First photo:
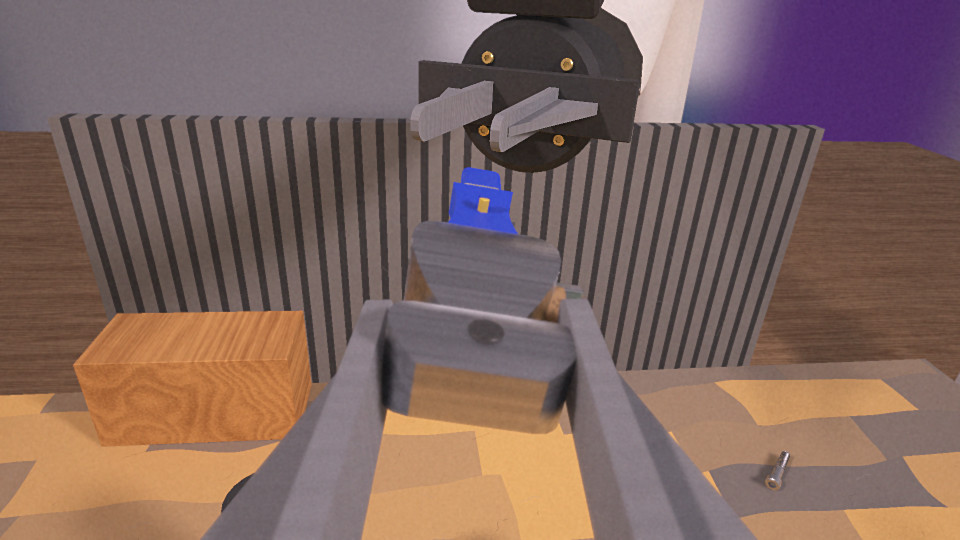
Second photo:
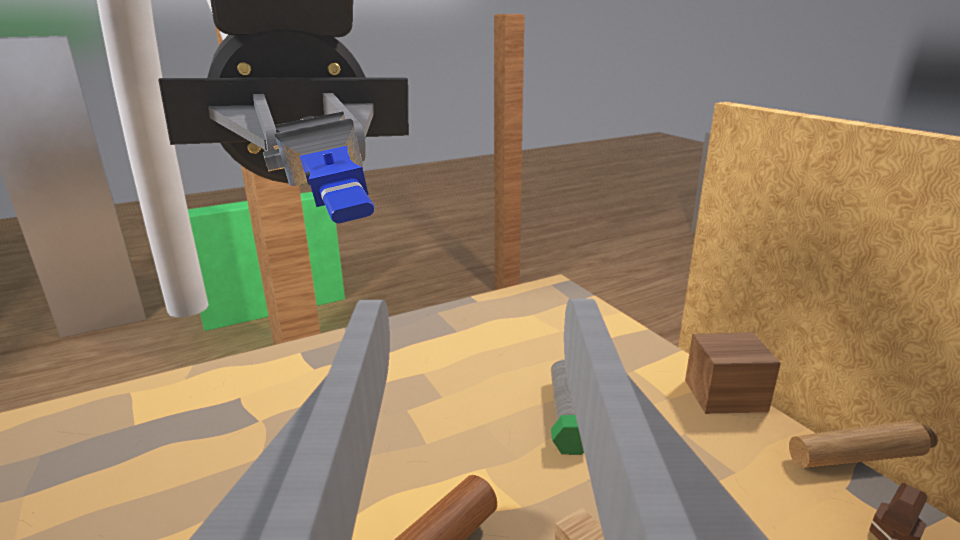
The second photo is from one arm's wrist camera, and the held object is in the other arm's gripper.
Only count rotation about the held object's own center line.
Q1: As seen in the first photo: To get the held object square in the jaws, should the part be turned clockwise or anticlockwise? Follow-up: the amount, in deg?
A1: 10 degrees anticlockwise

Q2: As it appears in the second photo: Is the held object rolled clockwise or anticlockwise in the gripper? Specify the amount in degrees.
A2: 10 degrees anticlockwise
